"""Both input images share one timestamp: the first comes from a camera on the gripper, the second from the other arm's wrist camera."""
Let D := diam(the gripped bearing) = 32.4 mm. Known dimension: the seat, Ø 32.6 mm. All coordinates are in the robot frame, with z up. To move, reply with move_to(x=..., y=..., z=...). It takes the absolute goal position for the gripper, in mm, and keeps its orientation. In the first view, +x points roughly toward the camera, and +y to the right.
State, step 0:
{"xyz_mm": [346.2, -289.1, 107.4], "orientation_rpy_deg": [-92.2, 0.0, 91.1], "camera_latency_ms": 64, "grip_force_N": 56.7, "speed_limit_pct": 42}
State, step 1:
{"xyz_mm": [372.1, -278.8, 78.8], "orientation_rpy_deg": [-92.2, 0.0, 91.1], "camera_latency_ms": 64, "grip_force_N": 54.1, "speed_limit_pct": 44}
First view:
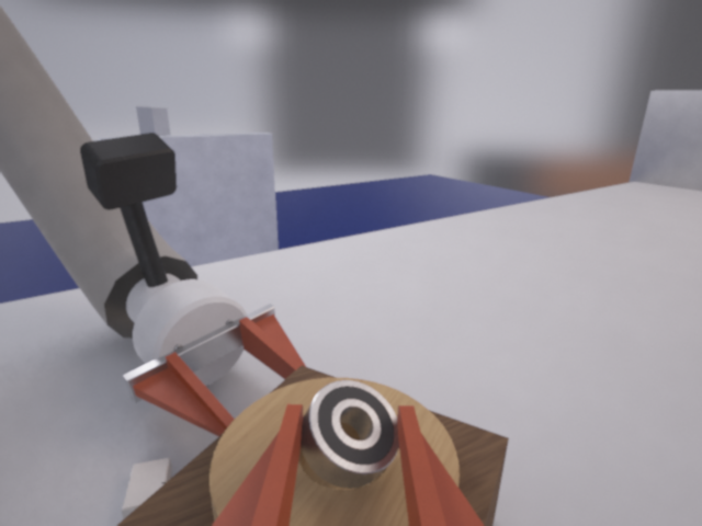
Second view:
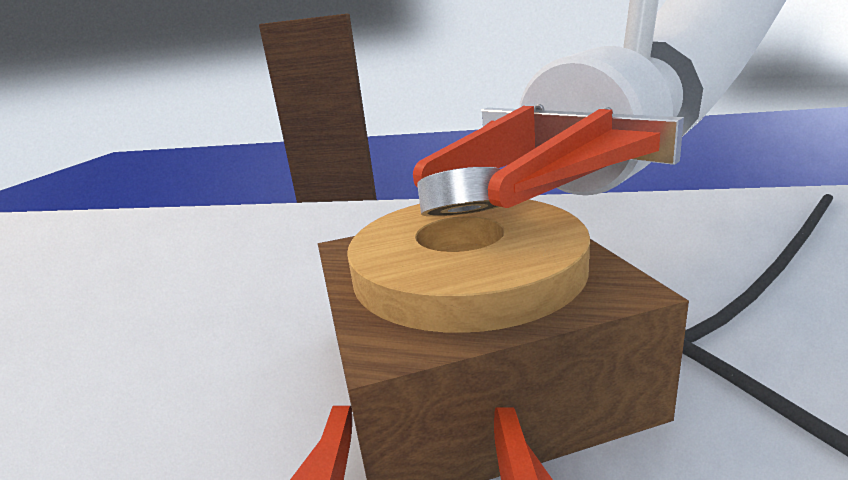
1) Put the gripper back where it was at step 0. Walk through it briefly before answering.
Now at [372.1, -278.8, 78.8]
Move by [-25.9, -10.3, 28.6]
x: 372.1 - 25.9 = 346.2
y: -278.8 - 10.3 = -289.1
z: 78.8 + 28.6 = 107.4
So: move_to(x=346.2, y=-289.1, z=107.4)
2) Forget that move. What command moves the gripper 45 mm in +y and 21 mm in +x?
move_to(x=393.1, y=-233.8, z=78.8)
